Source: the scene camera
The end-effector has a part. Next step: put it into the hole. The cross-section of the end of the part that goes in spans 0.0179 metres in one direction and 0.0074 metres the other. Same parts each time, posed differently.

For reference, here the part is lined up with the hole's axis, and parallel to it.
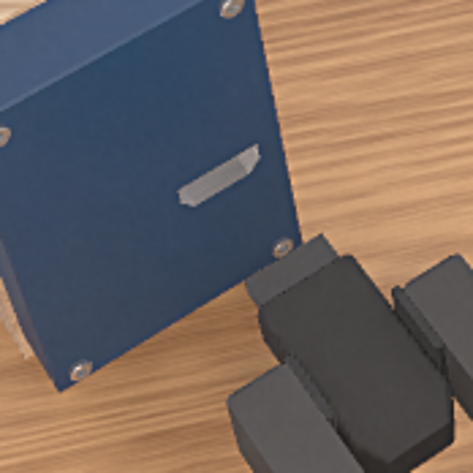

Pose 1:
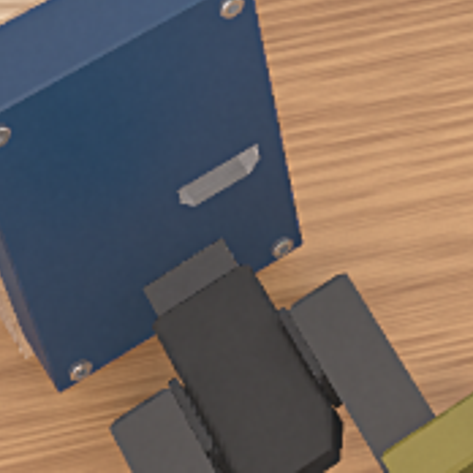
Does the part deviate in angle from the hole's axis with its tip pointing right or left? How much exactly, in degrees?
right, 4.7°

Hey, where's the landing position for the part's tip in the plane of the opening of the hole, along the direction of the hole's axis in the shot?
[152, 220]

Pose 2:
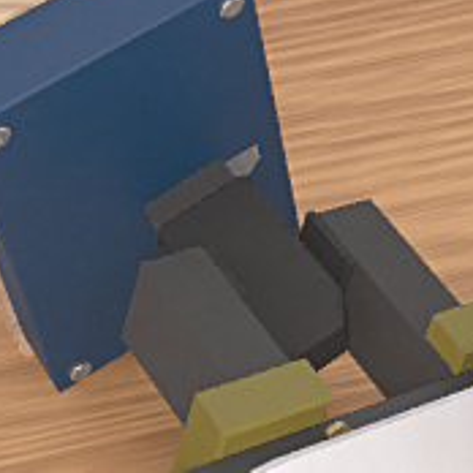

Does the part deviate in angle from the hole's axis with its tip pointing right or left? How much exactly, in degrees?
left, 1.8°

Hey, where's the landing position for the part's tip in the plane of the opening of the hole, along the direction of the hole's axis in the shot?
[183, 189]
